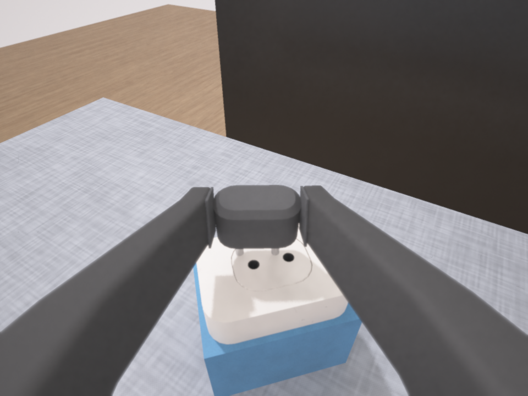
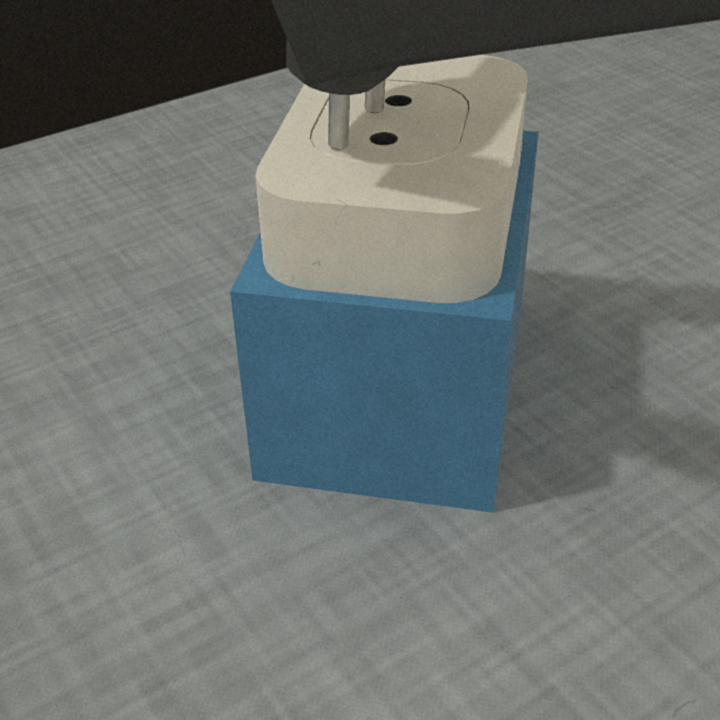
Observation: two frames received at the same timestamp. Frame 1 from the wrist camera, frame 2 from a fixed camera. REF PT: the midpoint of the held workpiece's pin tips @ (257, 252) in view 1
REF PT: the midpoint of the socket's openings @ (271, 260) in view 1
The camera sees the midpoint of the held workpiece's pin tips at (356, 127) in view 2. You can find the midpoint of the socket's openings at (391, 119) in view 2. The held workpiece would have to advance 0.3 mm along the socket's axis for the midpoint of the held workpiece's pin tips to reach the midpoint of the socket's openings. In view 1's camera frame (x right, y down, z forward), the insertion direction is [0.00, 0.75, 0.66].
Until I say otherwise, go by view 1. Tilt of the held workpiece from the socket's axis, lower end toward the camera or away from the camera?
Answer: Away

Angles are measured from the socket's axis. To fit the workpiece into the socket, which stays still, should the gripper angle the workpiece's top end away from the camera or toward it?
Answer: Angle the top end 4 degrees away from the camera.

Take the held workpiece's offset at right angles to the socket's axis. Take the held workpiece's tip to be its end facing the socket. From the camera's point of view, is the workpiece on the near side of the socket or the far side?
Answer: The far side.

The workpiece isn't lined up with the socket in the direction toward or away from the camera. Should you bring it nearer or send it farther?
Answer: Nearer

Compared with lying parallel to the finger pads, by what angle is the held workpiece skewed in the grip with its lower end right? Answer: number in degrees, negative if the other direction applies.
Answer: 0

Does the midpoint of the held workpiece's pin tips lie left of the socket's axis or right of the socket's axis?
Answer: Left

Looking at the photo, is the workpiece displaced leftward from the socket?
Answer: Yes

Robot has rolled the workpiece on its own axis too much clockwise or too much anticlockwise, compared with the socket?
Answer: clockwise

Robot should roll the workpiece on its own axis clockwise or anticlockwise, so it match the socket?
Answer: anticlockwise
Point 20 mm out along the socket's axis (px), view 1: (272, 235)
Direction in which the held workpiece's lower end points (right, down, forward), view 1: [-0.01, 0.71, 0.70]
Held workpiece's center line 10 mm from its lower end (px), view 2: (358, 84)
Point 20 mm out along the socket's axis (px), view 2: (391, 31)
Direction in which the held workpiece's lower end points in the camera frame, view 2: [-0.04, 0.76, 0.65]
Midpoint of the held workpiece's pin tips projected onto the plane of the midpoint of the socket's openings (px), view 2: (356, 128)
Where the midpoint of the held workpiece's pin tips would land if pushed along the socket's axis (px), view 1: (257, 253)

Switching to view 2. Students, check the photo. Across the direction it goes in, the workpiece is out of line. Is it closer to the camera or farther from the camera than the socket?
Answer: Closer

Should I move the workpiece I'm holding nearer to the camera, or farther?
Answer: I should move it farther.

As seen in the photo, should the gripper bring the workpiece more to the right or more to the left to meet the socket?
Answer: It should bring it more to the right.
